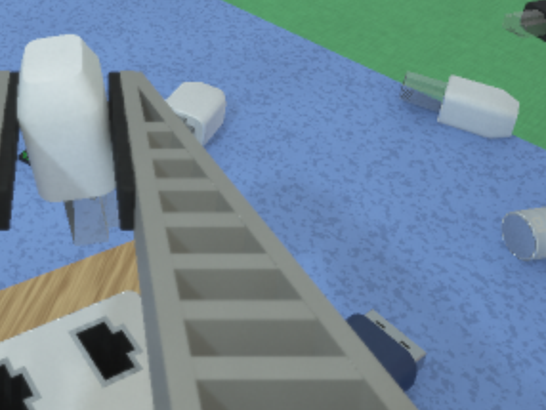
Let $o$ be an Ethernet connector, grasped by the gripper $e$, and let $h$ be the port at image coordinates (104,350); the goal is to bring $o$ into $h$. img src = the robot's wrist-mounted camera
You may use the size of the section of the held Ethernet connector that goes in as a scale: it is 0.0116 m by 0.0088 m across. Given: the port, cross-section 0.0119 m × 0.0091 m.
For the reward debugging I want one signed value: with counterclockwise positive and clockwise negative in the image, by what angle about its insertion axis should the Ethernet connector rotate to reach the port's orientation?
28.2°
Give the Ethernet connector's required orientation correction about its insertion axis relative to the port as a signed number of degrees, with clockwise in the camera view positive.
-28.2°
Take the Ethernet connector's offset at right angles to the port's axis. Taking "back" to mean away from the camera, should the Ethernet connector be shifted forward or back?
forward
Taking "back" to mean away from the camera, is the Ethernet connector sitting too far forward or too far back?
too far back
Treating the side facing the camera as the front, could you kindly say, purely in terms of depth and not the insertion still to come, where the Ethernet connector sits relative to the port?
Behind it
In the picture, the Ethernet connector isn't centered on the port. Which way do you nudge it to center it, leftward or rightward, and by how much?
Rightward, 4.7 mm
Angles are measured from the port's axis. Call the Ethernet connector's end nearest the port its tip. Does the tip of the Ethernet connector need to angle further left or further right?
Further left
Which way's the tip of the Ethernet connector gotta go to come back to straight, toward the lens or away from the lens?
Toward
